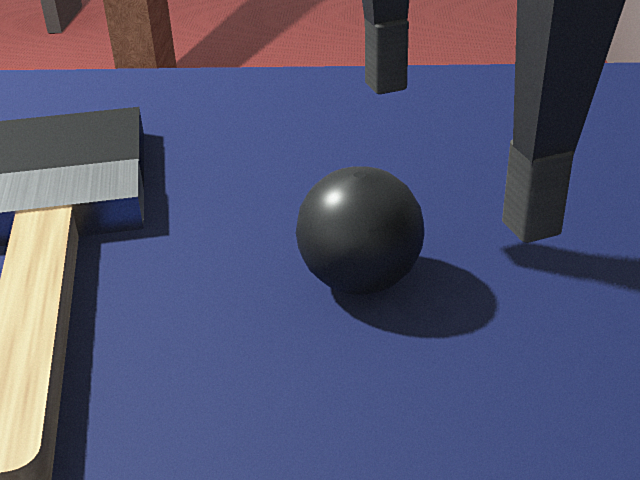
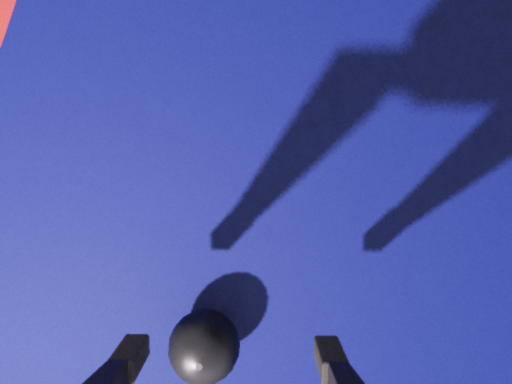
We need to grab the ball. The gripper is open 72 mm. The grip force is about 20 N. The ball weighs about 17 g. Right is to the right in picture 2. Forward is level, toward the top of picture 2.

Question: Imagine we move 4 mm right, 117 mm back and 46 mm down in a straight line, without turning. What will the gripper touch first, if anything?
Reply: The paintbrush
